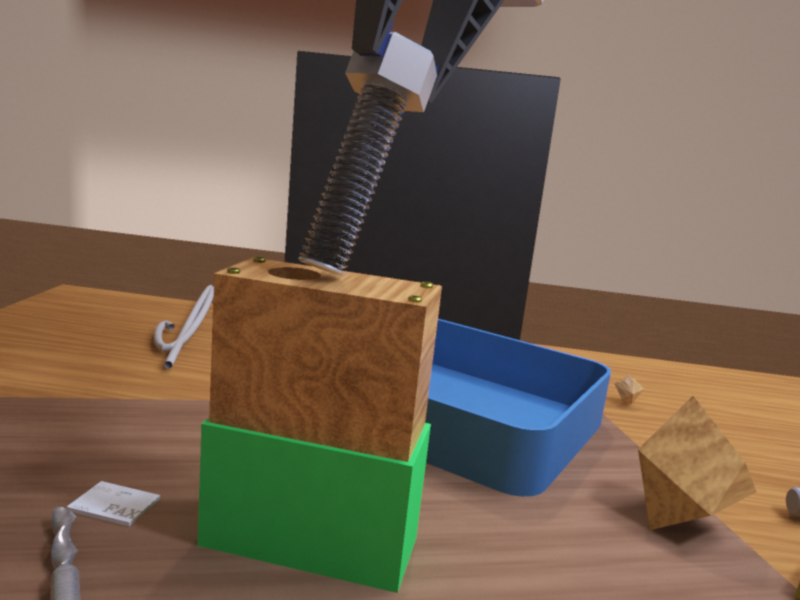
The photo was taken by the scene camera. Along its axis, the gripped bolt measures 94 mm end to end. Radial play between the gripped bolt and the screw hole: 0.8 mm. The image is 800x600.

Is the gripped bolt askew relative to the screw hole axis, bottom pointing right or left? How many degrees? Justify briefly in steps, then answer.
Bottom at x=320, y=268
50 mm back along its center line: x=363, y=151
If it were straight, that would be at x=330, y=140
The difference has a component of 35.5 px right
At about 2.56 px/mm, that's 35.5 / 2.56 = 13.9 mm
Its top leans asin(13.9 / 50) = 16° that way, so its bottom points left
Final answer: left, 16°
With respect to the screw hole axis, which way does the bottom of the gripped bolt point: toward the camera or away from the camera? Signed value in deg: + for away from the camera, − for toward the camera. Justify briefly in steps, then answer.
If it were straight, the gripped bolt would be seen about 77° from end-on
It's seen about 93° from end-on
Its top leans 93 - 77 = 16° away from the camera, so its bottom points toward the camera
Final answer: -16
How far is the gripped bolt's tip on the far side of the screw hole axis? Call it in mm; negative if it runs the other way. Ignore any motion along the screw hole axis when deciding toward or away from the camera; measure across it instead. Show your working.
Bottom at x=320, y=268, screw hole at x=294, y=273
Gap along the axis ≈ 4.5 mm
Pushed straight in, it lands at x=320, y=279
Its miss has a component of 4.1 px toward the camera
Scale that way ≈ 0.58 px/mm
Offset = 4.1 / 0.58 = 7.1 mm
Final answer: -7.1
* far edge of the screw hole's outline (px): x=295, y=267
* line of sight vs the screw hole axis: 77°
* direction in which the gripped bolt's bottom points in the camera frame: [-0.34, 0.94, -0.05]
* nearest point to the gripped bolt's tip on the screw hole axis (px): x=295, y=262
